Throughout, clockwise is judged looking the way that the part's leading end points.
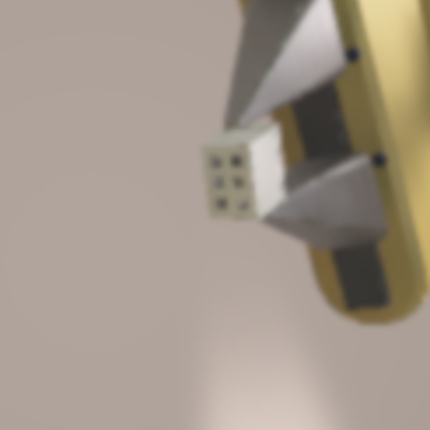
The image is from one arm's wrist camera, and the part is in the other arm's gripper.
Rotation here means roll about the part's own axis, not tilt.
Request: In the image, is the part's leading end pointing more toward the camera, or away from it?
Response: toward

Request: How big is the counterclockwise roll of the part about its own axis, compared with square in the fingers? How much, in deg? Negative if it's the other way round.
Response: 11

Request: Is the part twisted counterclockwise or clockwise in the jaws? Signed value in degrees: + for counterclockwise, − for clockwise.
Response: 11
